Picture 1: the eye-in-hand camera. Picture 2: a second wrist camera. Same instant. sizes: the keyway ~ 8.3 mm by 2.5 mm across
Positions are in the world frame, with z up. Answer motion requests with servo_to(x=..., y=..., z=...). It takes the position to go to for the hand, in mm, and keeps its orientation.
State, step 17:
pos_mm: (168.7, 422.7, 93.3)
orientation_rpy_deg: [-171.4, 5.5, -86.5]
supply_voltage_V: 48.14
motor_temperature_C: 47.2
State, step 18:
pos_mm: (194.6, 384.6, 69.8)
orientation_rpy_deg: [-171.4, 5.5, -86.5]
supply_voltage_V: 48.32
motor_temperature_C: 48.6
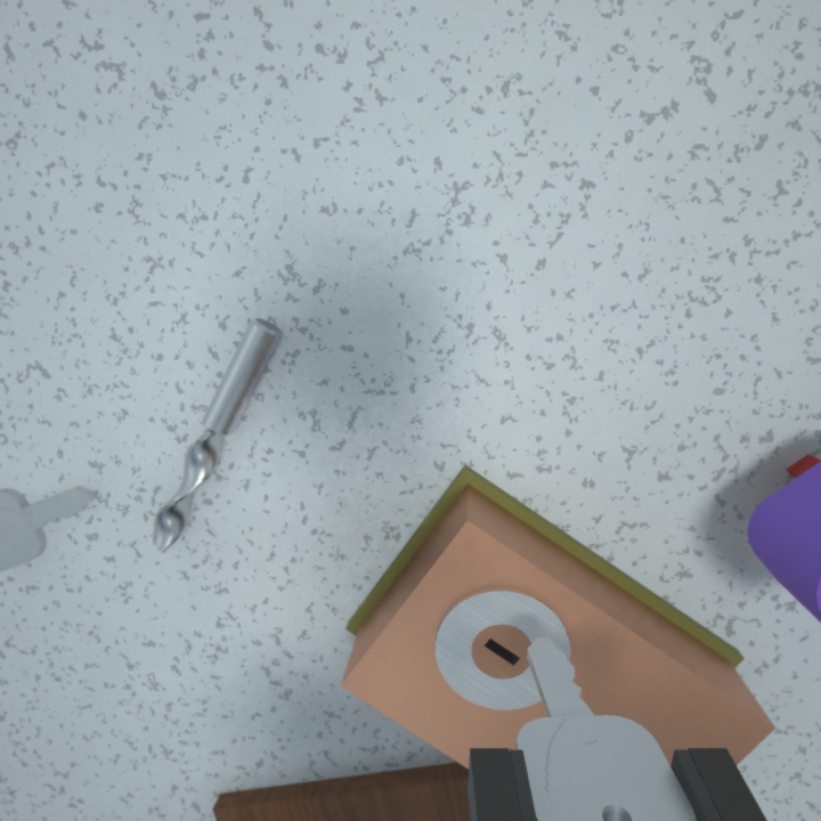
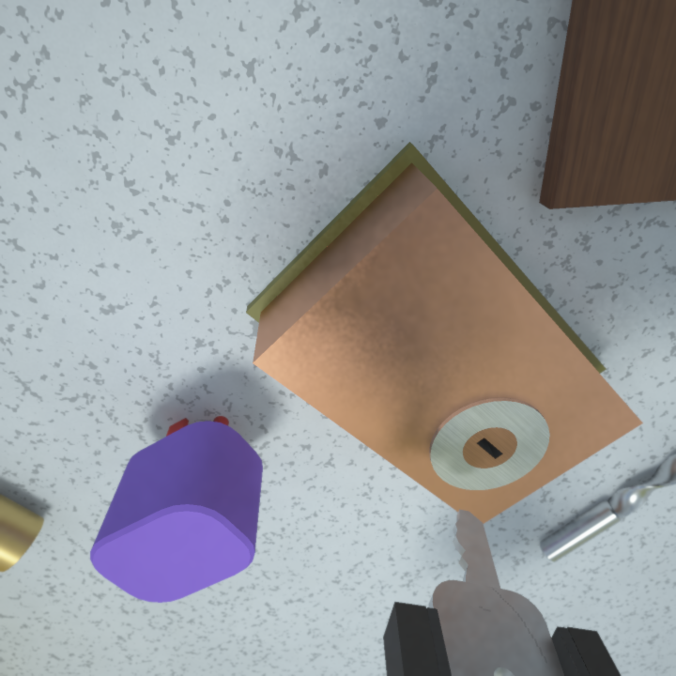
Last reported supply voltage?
48.32 V
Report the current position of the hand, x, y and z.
(194.6, 384.6, 69.8)
